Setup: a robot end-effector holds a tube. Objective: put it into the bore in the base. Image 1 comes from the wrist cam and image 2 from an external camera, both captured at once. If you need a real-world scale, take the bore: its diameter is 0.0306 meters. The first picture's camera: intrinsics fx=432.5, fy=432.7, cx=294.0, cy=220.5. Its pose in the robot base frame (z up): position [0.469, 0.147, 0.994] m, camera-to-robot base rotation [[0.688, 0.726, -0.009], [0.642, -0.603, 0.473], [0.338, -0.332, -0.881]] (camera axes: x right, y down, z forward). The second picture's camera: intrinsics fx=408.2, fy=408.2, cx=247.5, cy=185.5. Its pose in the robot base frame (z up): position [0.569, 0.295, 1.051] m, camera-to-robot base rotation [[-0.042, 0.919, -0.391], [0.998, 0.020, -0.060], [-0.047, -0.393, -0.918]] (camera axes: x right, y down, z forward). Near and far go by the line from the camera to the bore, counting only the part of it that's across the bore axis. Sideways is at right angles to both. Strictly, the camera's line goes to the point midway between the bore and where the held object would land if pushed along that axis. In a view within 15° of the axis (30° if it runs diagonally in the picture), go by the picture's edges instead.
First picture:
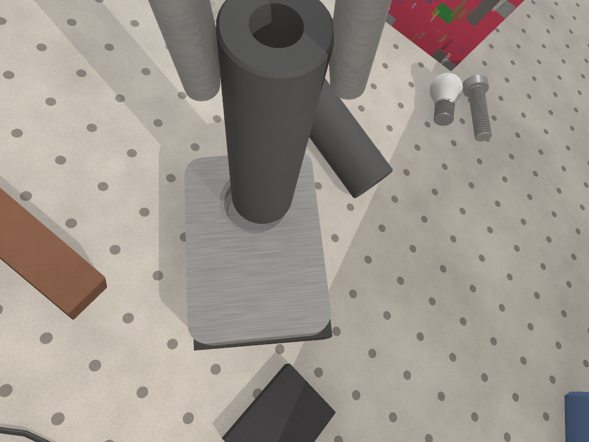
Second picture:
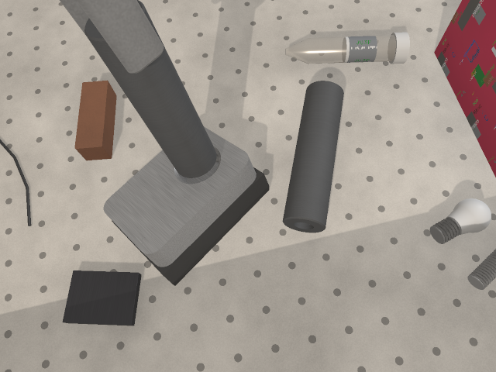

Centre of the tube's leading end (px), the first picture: x=262, y=195
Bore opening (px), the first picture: x=254, y=200
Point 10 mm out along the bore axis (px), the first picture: x=252, y=192
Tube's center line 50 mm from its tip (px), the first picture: x=266, y=145
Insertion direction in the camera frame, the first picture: [-0.01, 0.32, 0.95]
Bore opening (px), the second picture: x=197, y=163
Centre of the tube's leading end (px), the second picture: x=195, y=159
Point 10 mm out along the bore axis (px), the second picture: x=191, y=154
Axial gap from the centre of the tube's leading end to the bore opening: 8.2 mm
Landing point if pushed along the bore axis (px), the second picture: x=200, y=167
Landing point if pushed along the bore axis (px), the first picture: x=263, y=201
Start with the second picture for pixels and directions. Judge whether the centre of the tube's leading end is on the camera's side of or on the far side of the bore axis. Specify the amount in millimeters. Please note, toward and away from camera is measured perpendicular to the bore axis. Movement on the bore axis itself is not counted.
Camera's side, 4.5 mm
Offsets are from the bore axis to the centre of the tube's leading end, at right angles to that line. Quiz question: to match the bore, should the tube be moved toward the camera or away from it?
Away from it
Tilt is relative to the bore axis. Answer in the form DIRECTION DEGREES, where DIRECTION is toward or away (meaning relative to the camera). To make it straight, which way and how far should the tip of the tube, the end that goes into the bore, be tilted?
toward 5
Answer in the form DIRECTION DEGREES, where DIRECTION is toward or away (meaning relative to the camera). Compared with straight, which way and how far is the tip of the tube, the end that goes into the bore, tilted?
away 5
